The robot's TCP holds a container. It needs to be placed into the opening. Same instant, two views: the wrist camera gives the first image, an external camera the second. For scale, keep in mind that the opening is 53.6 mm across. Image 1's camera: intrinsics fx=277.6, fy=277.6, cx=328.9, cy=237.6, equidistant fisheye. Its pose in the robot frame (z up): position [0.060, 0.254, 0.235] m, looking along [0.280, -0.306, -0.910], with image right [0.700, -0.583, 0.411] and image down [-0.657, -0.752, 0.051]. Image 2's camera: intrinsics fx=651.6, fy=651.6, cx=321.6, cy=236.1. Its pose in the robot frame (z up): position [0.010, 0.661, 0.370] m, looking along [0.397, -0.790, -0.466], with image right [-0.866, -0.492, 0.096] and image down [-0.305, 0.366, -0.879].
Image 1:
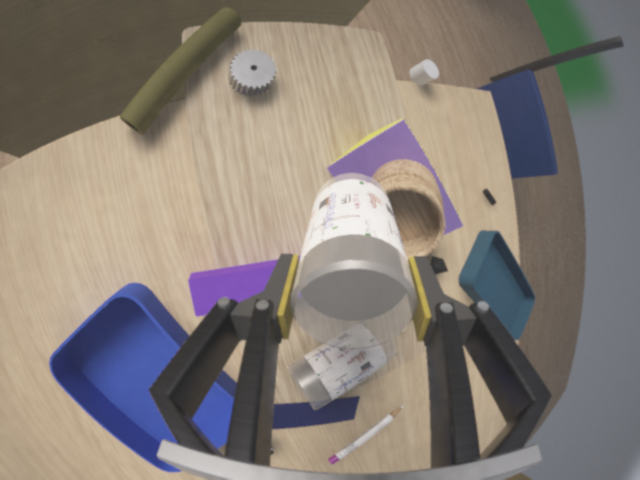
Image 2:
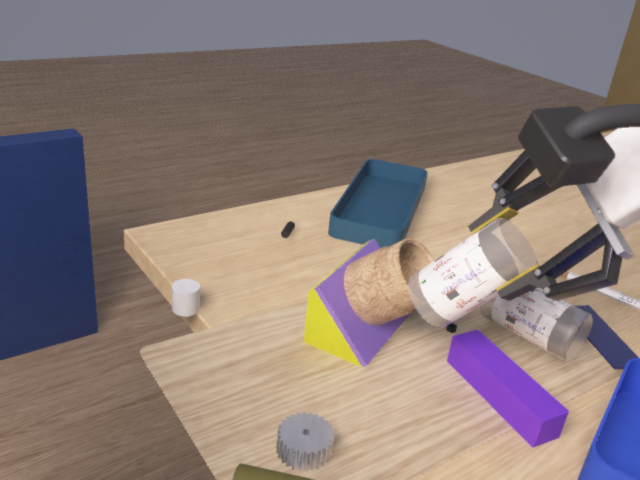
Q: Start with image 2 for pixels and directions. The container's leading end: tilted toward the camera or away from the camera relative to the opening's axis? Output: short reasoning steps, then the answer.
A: If it were straight, the container would be seen about 58° from end-on
It's seen about 62° from end-on
Its rear end leans 62 - 58 = 4° away from the camera, so its leading end points toward the camera
=> Toward
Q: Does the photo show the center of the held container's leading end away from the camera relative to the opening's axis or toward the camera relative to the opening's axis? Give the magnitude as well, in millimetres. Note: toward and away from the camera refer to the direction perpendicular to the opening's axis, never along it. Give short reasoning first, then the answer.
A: Image 2: leading end at (426, 301), opening at (420, 269)
Image 1: leading end at (351, 207), opening at (403, 226)
Let g be the gap along the axis, d the offset away from image 2's camera, and s the offset downward in image 2
s ≈ 27.6 mm
In image 2 it looks -5.9 mm out along the axis: 0.86 g + 0.52 d - 0.01 s = -5.9
In image 1 it looks -12.3 mm out along the axis: 0.48 g + 0.85 d + 0.23 s = -12.3
Solving: g = 10.2 mm, d = -27.7 mm
=> Toward, 27.7 mm
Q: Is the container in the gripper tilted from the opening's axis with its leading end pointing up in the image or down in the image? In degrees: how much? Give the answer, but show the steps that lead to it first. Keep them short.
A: Leading end at (426, 301)
50 mm back along its center line: (473, 272)
If it were straight, that would be at (476, 282)
The difference has a component of 10.3 px up in the image
At about 1.27 px/mm, that's 10.3 / 1.27 = 8.1 mm
Its rear end leans asin(8.1 / 50) = 9° that way, so its leading end points down in the image
=> Down, 9°
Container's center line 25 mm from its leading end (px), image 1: (352, 226)
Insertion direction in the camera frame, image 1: [0.23, -0.52, 0.82]
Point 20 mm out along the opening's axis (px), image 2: (438, 261)
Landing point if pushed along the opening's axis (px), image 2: (416, 305)
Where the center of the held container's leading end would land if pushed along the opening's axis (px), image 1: (354, 201)
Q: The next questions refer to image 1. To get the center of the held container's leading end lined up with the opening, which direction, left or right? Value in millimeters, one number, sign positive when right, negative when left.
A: +37.2
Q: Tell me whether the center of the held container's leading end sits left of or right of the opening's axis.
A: Left
